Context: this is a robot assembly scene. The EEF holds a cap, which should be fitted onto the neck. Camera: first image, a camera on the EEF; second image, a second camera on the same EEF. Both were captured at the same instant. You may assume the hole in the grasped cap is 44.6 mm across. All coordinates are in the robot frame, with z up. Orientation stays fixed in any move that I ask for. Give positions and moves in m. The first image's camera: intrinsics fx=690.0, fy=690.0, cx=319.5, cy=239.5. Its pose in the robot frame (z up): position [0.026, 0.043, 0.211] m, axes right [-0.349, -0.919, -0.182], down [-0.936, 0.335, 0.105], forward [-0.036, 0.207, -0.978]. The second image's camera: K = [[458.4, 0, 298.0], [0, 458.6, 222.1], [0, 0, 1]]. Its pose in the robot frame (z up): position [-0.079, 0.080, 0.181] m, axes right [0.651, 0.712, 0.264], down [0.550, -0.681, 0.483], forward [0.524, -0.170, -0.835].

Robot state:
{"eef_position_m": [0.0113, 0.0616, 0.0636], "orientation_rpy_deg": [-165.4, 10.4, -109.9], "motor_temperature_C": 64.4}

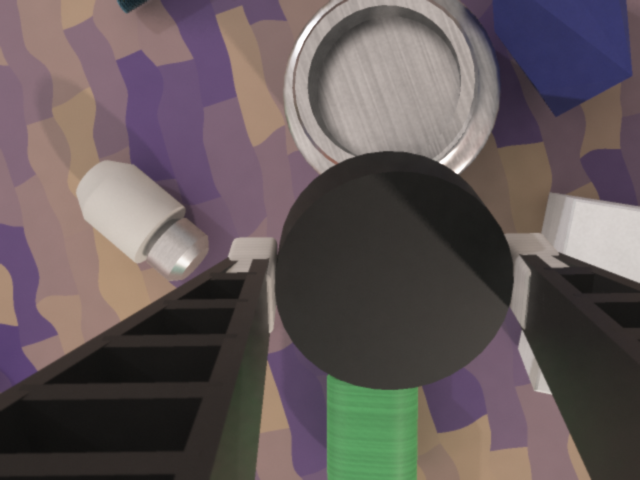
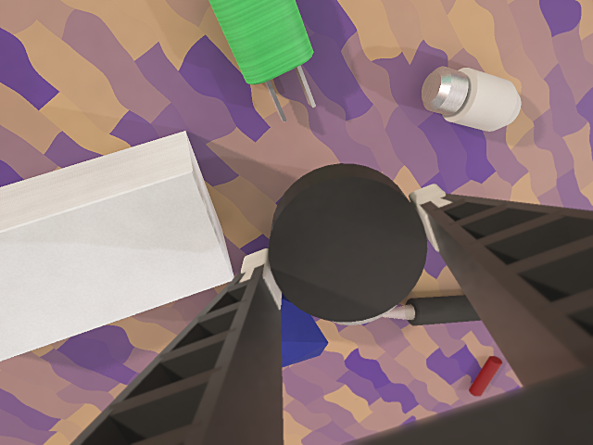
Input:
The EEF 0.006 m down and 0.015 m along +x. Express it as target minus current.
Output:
[0.0150, 0.0000, -0.0060]
